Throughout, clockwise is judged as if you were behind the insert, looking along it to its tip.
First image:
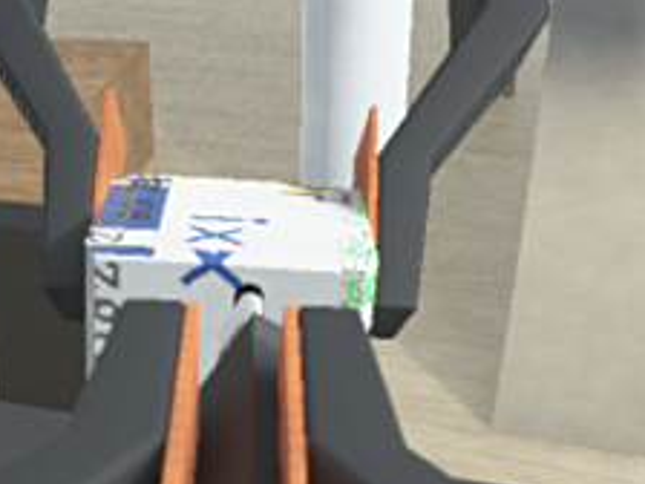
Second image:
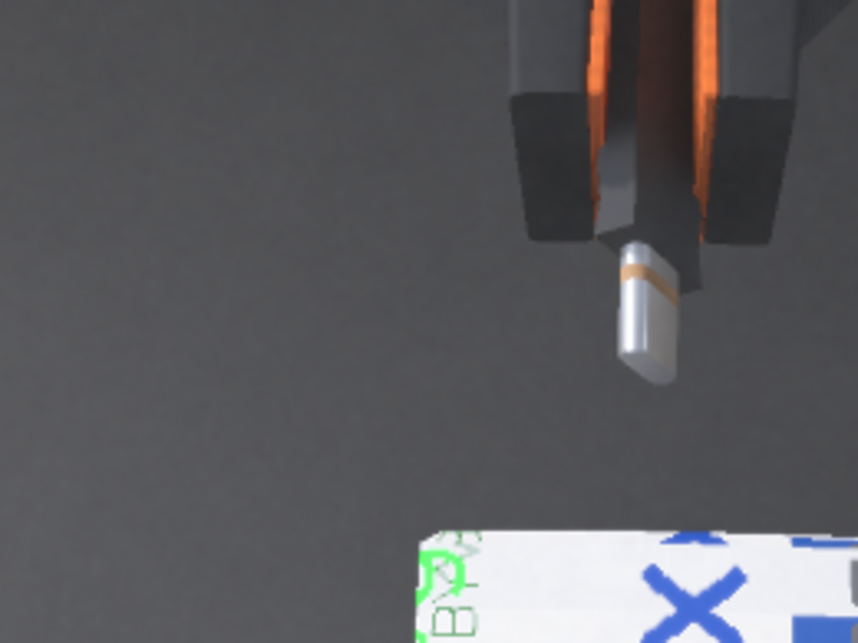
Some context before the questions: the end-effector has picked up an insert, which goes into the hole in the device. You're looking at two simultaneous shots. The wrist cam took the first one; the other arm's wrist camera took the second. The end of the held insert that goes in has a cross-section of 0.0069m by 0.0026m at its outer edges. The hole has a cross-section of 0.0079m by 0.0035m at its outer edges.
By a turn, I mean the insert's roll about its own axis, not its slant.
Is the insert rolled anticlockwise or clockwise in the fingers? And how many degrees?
30 degrees clockwise
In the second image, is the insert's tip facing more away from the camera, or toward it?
Toward
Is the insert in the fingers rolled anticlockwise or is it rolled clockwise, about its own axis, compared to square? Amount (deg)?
30 degrees clockwise
